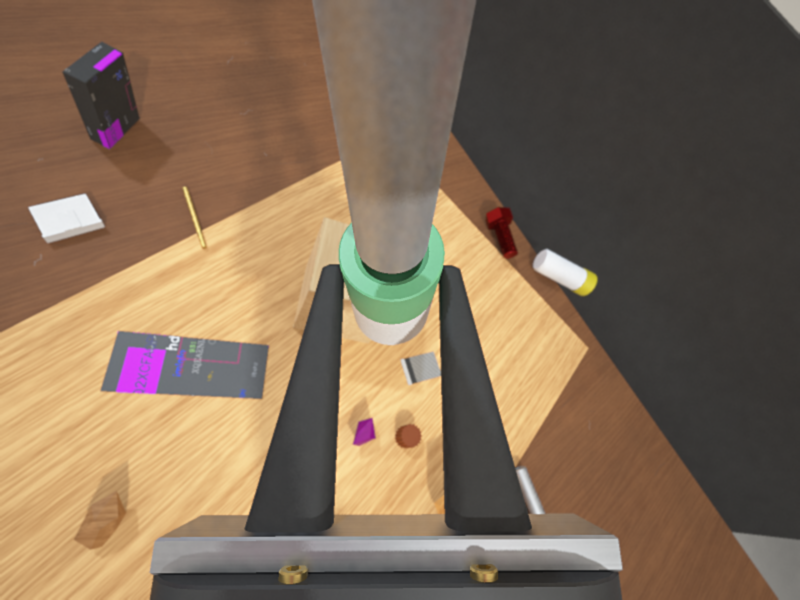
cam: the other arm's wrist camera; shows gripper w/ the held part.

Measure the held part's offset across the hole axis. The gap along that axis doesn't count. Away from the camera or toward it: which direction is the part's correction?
Away from the camera.
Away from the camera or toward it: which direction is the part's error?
Toward the camera.
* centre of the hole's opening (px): (391, 250)
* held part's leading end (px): (391, 240)
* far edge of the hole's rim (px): (391, 222)
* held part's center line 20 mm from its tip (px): (392, 169)
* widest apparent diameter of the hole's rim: 64 px
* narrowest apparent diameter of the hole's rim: 57 px
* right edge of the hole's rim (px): (423, 251)
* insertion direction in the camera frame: [-0.02, 0.34, 0.94]
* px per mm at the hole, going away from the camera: 4.1
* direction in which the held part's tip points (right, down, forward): [-0.02, 0.34, 0.94]
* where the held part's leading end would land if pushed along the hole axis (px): (391, 266)
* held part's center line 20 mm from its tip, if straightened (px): (392, 169)
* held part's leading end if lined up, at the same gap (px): (392, 222)
